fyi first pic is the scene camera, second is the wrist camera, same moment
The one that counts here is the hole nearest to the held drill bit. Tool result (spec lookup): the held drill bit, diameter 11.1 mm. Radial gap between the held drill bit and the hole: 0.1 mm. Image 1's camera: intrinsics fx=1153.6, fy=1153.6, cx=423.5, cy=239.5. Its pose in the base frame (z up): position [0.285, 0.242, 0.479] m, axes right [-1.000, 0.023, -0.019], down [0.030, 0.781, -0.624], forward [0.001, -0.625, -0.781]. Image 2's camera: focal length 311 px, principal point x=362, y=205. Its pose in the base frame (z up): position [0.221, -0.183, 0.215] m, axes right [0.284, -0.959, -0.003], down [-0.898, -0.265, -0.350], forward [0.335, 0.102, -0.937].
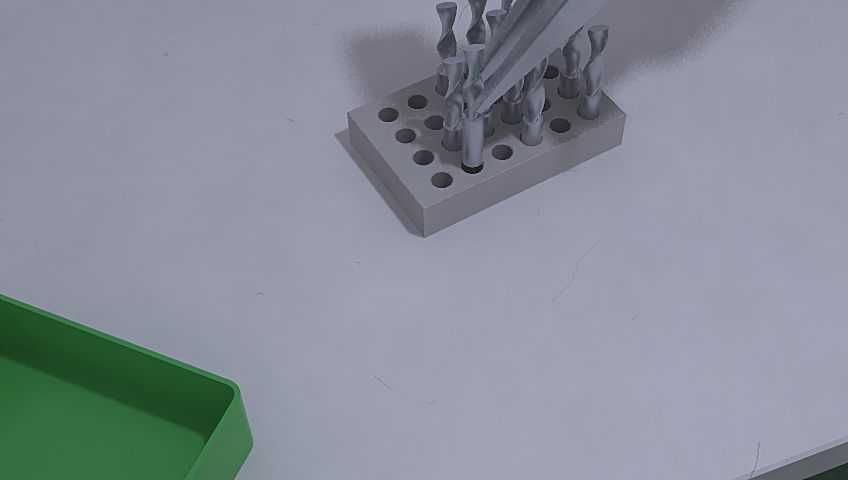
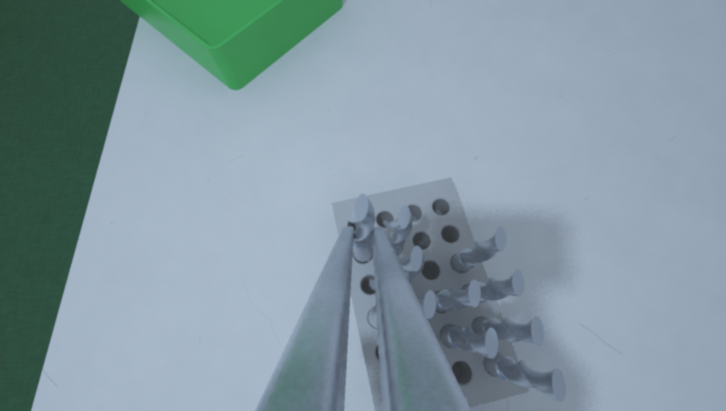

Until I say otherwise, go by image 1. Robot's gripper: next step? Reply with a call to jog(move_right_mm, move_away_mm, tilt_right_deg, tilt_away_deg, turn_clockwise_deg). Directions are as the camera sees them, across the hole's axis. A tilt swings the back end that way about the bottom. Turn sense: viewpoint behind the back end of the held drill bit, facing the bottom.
jog(-0.1, 0.0, 0, 0, 0)
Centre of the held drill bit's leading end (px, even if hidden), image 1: x=472, y=160
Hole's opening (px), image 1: x=472, y=165
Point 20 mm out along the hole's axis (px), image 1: x=472, y=138
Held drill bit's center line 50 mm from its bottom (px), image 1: x=473, y=92
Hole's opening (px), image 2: x=363, y=254
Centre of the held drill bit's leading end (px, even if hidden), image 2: x=363, y=253
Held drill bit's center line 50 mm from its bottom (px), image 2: x=362, y=230
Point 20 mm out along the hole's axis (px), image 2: x=362, y=246
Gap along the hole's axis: 3.2 mm
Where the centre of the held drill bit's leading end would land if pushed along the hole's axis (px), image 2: x=363, y=254
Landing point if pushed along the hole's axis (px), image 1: x=472, y=165
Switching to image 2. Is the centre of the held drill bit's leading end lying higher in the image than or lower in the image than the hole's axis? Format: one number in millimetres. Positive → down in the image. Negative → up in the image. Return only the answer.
+0.1
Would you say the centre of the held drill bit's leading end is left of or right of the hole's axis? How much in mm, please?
0.0 mm
